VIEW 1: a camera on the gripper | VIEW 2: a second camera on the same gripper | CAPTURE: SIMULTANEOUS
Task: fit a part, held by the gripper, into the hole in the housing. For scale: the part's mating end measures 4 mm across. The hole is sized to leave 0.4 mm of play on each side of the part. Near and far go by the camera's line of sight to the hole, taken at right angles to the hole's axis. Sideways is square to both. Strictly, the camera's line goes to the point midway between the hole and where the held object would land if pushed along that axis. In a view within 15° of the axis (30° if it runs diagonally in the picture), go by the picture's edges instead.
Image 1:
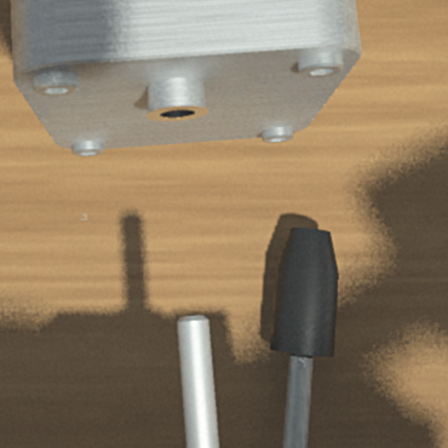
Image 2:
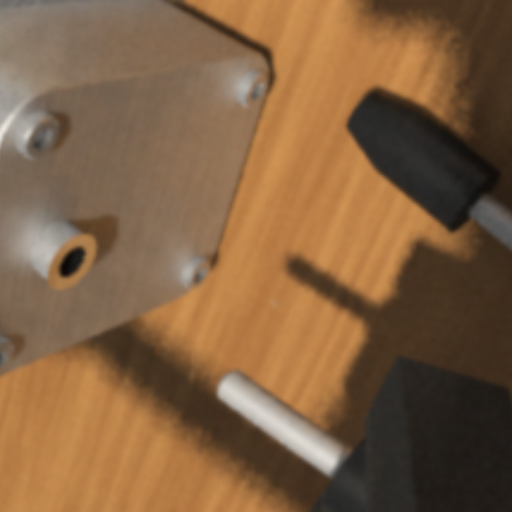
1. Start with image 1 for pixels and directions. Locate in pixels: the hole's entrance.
(177, 113)
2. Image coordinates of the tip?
(192, 315)
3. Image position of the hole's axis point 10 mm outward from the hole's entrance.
(183, 188)
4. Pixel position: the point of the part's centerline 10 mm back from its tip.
(198, 399)
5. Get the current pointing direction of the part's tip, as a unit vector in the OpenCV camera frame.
[-0.07, -0.97, 0.23]
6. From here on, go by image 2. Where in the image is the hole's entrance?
(72, 262)
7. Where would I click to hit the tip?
(225, 381)
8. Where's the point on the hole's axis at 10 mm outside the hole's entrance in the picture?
(126, 305)
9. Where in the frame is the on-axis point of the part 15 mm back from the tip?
(329, 454)
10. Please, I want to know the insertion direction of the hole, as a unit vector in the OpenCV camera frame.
[-0.80, -0.42, 0.43]
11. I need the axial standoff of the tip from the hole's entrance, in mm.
26.2 mm
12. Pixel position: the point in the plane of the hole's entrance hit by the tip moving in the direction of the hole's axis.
(70, 263)
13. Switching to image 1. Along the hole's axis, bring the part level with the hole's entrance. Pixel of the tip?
(176, 113)
